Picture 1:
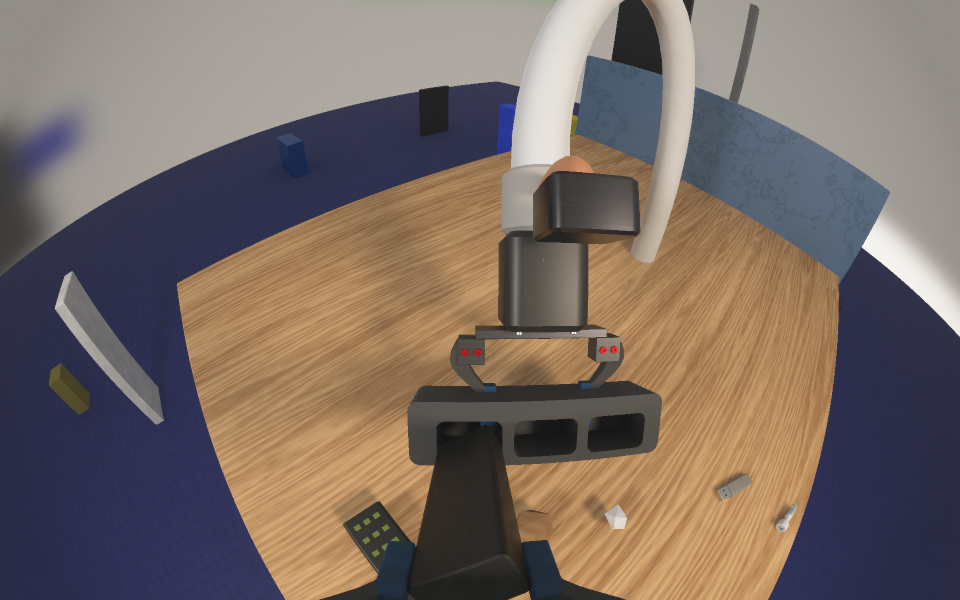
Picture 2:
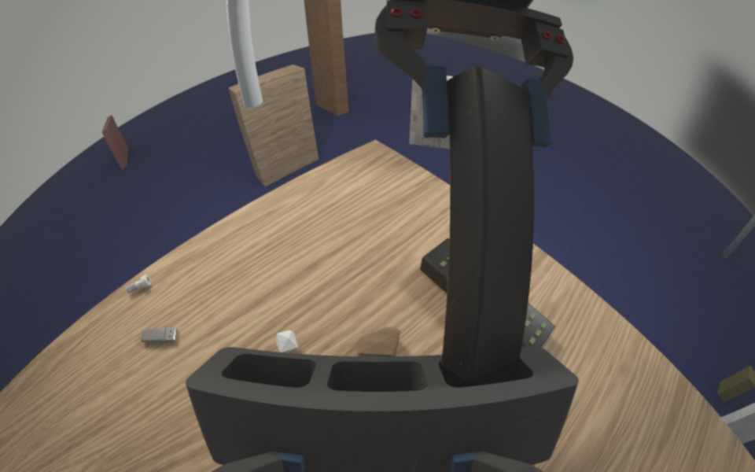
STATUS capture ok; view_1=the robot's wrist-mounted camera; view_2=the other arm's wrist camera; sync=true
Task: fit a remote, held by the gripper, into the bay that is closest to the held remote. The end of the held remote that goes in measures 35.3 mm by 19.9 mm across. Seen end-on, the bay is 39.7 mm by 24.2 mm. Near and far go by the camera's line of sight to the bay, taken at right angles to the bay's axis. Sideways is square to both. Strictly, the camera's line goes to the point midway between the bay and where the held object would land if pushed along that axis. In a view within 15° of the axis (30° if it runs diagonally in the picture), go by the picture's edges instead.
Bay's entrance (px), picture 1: [469, 440]
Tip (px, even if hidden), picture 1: [469, 448]
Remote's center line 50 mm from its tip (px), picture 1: [469, 487]
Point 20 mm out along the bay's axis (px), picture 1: [469, 453]
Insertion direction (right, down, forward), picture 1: [-0.04, 0.02, 1.00]
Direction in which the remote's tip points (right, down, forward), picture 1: [-0.02, 0.00, 1.00]
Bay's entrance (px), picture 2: [485, 369]
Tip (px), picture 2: [482, 362]
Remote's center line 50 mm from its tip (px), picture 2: [493, 252]
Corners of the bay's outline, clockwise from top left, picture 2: [436, 360], [514, 352], [537, 376], [448, 388]
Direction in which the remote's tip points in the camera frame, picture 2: [-0.01, 1.00, 0.06]
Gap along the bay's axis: 0.0005 m
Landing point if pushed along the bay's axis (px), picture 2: [481, 363]
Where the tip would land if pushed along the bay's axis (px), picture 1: [469, 448]
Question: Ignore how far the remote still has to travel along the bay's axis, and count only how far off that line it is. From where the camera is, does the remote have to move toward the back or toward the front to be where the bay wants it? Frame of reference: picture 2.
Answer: front
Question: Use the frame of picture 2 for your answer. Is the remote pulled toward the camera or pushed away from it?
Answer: pushed
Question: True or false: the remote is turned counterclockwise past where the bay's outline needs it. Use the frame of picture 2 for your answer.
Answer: True
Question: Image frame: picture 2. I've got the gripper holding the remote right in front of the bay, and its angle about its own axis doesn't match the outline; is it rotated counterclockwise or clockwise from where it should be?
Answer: It's rotated 28° counterclockwise from where it should be.
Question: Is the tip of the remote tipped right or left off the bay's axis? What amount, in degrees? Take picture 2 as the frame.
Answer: 0°
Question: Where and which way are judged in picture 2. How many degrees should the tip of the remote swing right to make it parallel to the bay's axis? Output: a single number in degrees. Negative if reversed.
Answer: 0
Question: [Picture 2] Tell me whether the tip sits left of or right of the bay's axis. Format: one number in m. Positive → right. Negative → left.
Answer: -0.0022
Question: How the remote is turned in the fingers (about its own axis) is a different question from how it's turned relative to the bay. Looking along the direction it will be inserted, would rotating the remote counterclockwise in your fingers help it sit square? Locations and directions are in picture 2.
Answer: No
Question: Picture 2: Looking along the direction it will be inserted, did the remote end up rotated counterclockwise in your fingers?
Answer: Yes
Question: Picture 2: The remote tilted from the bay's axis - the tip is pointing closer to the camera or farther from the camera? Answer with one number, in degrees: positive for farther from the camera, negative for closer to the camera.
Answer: -1
